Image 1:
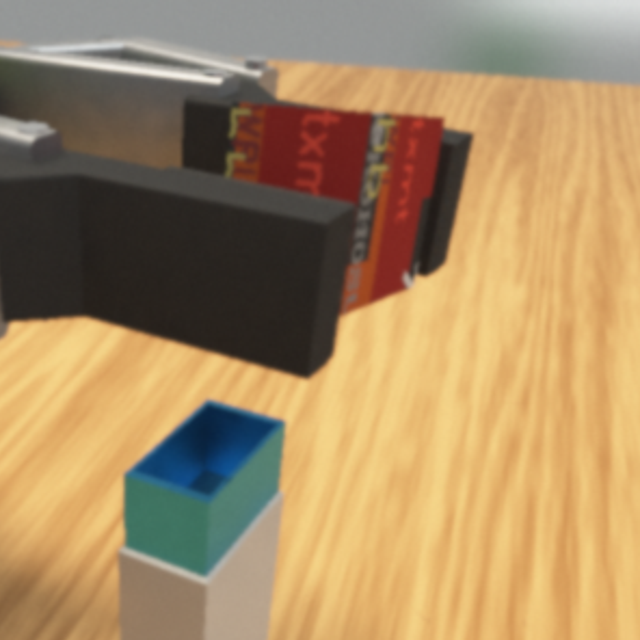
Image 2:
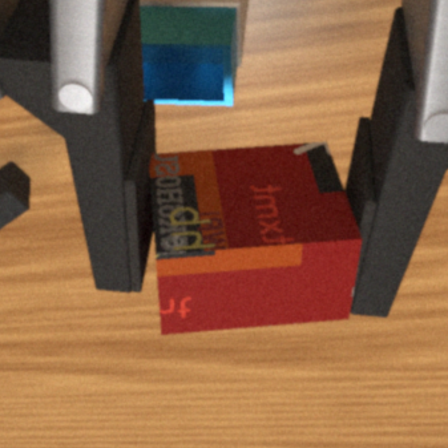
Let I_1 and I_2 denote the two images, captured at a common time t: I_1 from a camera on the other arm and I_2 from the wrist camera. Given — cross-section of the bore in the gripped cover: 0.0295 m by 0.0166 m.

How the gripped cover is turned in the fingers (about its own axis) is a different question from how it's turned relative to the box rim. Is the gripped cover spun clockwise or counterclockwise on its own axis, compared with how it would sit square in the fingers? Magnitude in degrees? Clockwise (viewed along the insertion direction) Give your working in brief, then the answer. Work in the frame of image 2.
Across its leading end, its midline runs from (151, 193) to (321, 181)
Square in the fingers, that would run from (151, 190) to (321, 183)
So it's rolled about 2° counterclockwise
=> 2° counterclockwise
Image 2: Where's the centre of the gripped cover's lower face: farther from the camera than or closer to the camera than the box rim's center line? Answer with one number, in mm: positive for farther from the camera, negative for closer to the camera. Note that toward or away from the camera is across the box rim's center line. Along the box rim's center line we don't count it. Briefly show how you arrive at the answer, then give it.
Image 2: leading end at (237, 187), box rim at (163, 74)
Image 1: leading end at (319, 291), box rim at (208, 446)
Let g be the gap along the axis, d the offset away from image 2's camera, and s the offset to the right in image 2
s ≈ 17.8 mm
In image 2 it looks 17.0 mm out along the axis: 0.6 g + 0.8 d - 0.08 s = 17.0
In image 1 it looks 24.4 mm out along the axis: 0.85 g - 0.31 d + 0.42 s = 24.4
Solving: g = 22.2 mm, d = 6.4 mm
=> 6.4
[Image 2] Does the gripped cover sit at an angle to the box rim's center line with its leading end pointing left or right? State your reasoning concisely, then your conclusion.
Leading end at (237, 187)
20 mm back along its center line: (252, 265)
If it were straight, that would be at (228, 269)
The difference has a component of 22.6 px right
At about 5.96 px/mm, that's 22.6 / 5.96 = 3.8 mm
Its rear end leans asin(3.8 / 20) = 11° that way, so its leading end points left
=> Left
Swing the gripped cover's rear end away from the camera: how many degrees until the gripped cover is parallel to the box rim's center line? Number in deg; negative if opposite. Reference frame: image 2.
5
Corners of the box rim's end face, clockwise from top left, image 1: (122, 474), (207, 398), (286, 420), (209, 503)
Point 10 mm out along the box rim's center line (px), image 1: (211, 390)
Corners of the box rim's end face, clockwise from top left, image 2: (91, 42), (231, 44), (232, 105), (101, 102)
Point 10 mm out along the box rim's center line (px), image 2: (156, 105)
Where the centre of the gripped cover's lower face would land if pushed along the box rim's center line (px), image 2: (244, 113)
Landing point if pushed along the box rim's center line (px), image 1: (304, 417)
